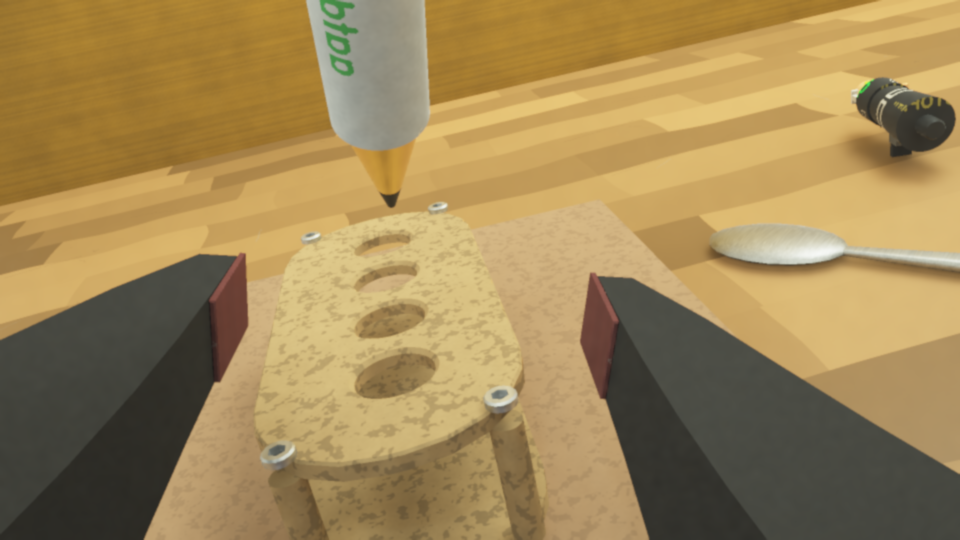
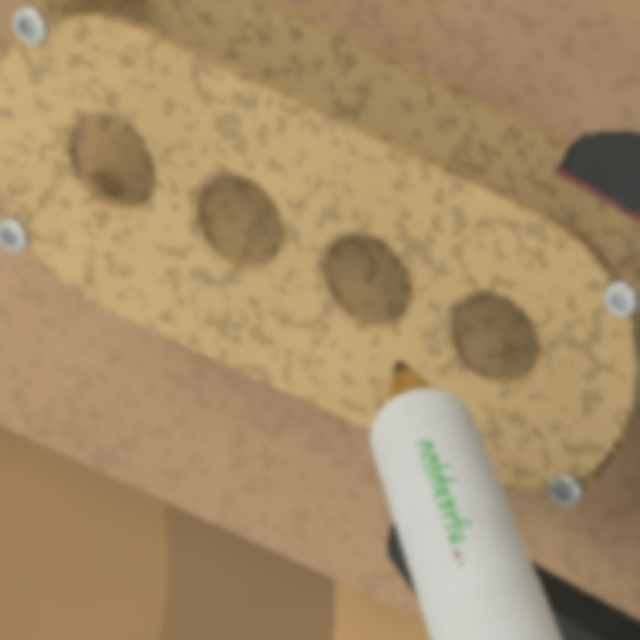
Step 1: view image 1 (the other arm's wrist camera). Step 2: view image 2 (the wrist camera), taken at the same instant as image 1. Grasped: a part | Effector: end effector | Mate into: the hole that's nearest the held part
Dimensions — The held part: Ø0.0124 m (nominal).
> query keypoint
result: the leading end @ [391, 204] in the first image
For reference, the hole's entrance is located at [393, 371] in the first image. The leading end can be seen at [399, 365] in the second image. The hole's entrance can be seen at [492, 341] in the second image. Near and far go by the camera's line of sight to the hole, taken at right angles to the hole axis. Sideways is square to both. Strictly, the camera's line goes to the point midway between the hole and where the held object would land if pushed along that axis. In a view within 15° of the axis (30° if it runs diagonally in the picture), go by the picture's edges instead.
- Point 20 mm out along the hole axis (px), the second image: [430, 398]

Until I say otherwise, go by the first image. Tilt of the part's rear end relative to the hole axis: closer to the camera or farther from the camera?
Closer

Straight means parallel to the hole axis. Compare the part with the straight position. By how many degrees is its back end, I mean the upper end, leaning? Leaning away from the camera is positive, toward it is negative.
-34°
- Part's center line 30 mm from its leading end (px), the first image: [370, 38]
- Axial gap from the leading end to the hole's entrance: 25 mm

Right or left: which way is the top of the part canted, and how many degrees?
Right, 4 degrees

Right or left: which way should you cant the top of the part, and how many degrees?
Left, 4 degrees
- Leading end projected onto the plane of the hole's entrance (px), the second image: [482, 294]

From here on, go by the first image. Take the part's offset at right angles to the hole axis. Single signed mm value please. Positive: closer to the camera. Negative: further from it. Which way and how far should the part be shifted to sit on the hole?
3

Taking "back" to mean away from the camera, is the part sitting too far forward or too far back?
too far back
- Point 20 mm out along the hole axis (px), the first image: [361, 254]
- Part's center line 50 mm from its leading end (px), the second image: [475, 581]
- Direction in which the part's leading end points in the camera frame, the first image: [-0.02, 0.55, 0.83]
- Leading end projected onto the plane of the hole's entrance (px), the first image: [429, 353]

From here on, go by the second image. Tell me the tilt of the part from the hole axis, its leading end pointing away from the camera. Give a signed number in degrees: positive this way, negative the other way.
23

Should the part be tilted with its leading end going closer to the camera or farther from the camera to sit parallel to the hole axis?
Closer
